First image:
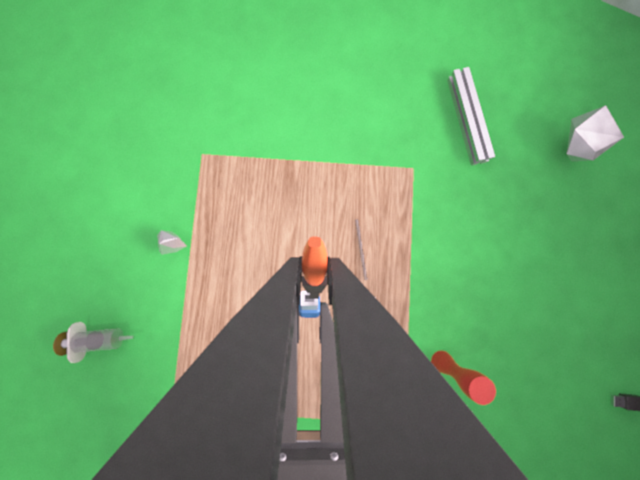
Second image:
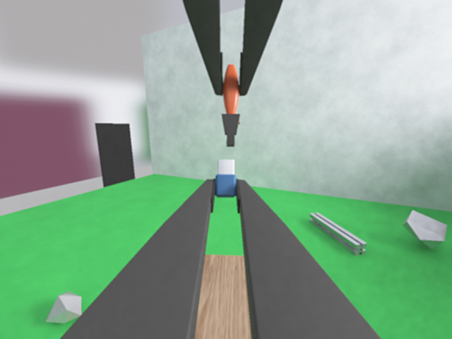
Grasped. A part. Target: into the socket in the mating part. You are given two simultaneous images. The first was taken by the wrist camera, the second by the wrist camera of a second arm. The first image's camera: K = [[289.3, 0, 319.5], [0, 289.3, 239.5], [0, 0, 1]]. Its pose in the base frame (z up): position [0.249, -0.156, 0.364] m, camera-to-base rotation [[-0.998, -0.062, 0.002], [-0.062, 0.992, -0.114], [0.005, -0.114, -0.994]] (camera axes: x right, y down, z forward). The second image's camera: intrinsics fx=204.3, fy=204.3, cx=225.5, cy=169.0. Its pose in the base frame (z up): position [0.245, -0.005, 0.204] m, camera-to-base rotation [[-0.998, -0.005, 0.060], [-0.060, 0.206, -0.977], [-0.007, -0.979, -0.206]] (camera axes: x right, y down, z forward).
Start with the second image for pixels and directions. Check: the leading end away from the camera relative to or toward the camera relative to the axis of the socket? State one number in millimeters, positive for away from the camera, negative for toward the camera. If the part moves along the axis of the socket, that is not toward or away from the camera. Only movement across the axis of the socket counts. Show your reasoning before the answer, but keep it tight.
The second image: leading end at [230, 146], socket at [226, 161]
The first image: leading end at [314, 295], socket at [309, 298]
Let g be the gap along the axis, d the offset away from the second image's camera, and s the offset to the right in the second image
s ≈ 2.9 mm
In the second image it looks 10.3 mm out along the axis: 0.97 g - 0.24 d = 10.3
In the first image it looks 1.3 mm out along the axis: 0.32 g + 0.95 d - 0.03 s = 1.3
Solving: g = 10.1 mm, d = -2.0 mm
Final answer: -2.0

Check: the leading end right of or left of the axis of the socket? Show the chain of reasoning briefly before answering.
Leading end at [230, 146], socket at [226, 161]
Gap along the axis ≈ 10.1 mm
Pushed straight in, it lands at [230, 160]
Its miss has a component of 4.3 px right
Scale that way ≈ 1.5 px/mm
Offset = 4.3 / 1.5 = 2.9 mm
Final answer: Right

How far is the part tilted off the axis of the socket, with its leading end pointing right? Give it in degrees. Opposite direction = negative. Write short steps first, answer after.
Leading end at [230, 146]
50 mm back along its center line: [230, 80]
If it were straight, that would be at [231, 79]
The difference has a component of 0.5 px left
At about 1.38 px/mm, that's 0.5 / 1.38 = 0.4 mm
Its rear end leans asin(0.4 / 50) = 0° that way
Final answer: 0

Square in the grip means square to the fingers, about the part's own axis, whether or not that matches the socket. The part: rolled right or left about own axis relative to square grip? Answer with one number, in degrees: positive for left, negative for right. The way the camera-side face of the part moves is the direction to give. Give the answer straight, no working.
0

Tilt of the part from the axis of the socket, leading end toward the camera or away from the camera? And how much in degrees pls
1° toward
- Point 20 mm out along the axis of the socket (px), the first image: [309, 286]
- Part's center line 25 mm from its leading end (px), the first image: [314, 278]
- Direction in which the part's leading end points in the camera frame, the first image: [-0.02, 0.52, 0.86]
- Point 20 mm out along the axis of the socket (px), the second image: [226, 133]
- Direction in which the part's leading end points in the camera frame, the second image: [-0.01, 0.98, -0.22]
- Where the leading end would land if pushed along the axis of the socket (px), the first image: [314, 301]
